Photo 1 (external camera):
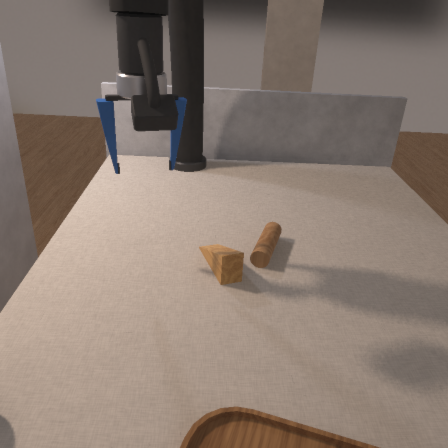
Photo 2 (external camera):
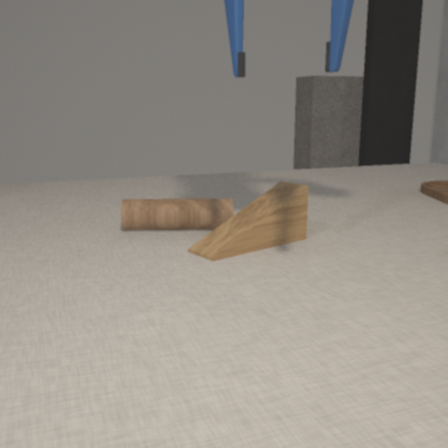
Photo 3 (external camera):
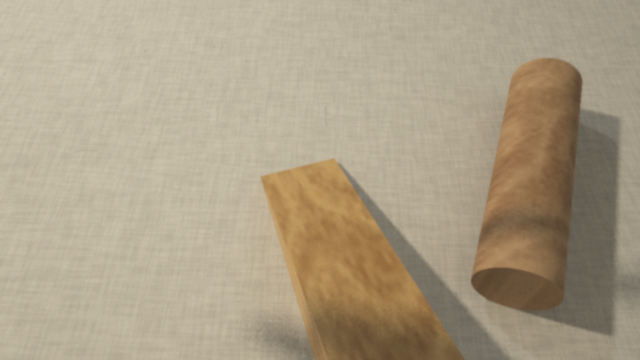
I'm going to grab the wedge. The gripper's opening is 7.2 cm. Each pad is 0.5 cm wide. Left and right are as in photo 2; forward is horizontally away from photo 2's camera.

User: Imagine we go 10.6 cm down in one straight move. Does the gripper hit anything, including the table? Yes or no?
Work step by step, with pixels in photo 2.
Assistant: Path of the gripper's tip: (281, 74) to (277, 249)
Height above the table: 13.7 cm to 3.0 cm
Nothing is in the way.
Answer: No
